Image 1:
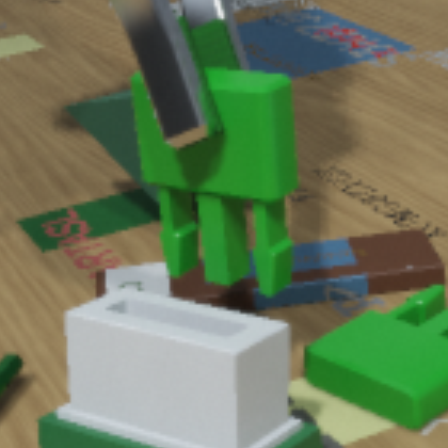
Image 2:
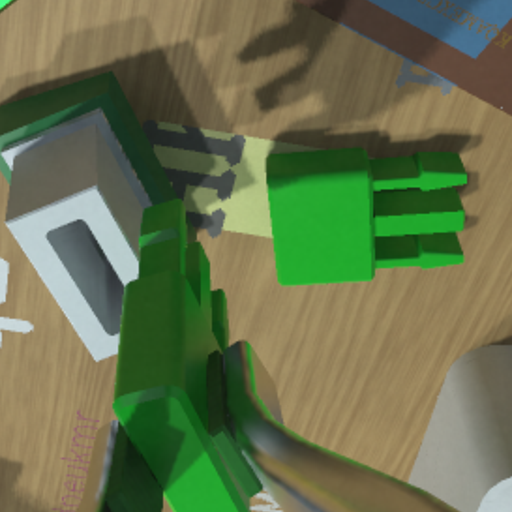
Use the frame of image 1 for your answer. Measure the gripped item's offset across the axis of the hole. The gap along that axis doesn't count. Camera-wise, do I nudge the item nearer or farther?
nearer

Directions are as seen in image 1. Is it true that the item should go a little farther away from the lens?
No

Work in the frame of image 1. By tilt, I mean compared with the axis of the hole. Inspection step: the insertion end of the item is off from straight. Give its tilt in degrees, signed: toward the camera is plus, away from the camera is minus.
-5°

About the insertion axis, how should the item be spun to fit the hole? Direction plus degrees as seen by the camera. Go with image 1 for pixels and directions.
CCW 2°

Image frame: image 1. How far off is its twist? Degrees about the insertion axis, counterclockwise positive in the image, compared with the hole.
-2

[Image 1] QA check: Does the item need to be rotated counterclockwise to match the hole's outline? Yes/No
Yes

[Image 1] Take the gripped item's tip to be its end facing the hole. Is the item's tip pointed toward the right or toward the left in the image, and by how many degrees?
Toward the right, 5°

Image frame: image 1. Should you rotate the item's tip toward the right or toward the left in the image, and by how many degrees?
Toward the left, 5°

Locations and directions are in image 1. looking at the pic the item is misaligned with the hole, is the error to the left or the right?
to the right

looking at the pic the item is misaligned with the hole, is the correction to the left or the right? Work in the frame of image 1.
to the left

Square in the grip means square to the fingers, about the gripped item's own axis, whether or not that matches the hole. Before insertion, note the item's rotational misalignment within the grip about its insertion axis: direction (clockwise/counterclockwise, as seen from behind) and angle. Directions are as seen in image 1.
Clockwise, 10°

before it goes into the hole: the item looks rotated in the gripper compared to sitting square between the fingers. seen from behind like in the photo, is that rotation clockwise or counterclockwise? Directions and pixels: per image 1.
clockwise

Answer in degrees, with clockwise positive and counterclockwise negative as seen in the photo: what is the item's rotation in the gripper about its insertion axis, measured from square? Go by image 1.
+10°
